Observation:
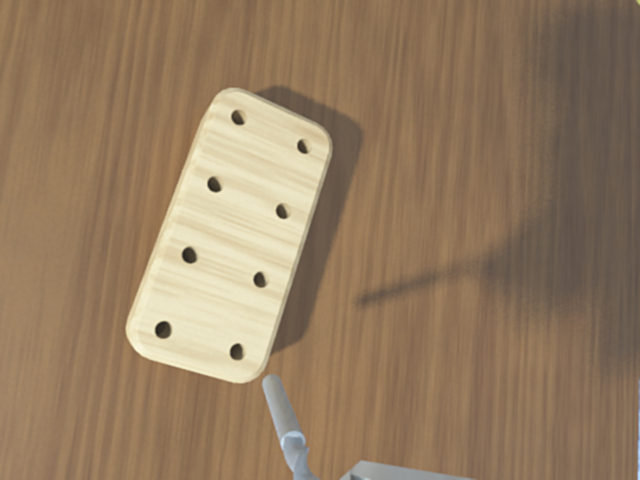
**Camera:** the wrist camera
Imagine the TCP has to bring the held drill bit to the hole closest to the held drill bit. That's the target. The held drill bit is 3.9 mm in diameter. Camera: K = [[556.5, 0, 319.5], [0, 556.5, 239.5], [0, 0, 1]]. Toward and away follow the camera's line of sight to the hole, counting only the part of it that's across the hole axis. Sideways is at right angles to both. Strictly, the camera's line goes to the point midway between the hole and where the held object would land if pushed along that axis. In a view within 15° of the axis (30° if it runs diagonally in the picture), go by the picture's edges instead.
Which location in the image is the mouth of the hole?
(237, 351)
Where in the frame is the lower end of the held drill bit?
(271, 382)
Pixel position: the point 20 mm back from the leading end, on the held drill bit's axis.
(285, 422)
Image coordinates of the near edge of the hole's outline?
(230, 348)
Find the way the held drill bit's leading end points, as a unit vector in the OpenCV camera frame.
[-0.21, -0.09, 0.97]
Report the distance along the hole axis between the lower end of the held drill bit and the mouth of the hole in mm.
Can't tell exactly when looking along the axis: about 13 to 28 mm. A look from the side would help.
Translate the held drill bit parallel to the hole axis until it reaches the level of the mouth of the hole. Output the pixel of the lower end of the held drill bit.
(249, 371)
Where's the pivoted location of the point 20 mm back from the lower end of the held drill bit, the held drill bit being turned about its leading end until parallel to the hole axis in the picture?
(304, 399)
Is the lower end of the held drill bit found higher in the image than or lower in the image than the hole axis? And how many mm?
Lower, 3 mm
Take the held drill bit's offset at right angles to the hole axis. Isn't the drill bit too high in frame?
No
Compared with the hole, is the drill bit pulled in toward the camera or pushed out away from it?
Pushed out
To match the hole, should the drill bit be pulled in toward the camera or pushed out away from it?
Pulled in
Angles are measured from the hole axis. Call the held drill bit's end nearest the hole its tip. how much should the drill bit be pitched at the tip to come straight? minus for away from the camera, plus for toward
+4°
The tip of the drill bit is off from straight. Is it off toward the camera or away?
away
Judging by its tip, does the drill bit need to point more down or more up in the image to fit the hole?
down
